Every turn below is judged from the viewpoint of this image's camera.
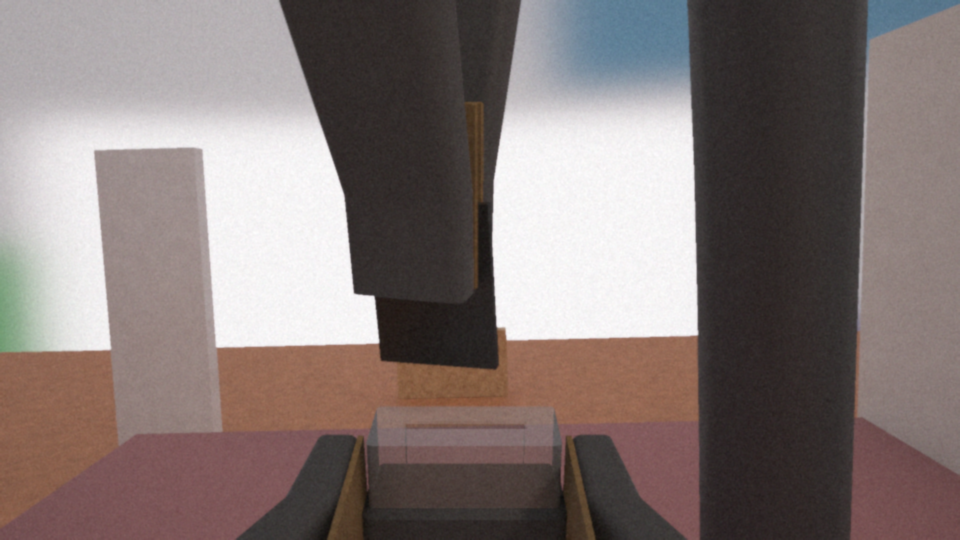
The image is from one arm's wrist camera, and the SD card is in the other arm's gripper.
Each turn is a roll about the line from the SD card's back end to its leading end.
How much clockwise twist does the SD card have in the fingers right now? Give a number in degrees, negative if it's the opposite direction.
1
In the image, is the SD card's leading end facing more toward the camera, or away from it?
Away
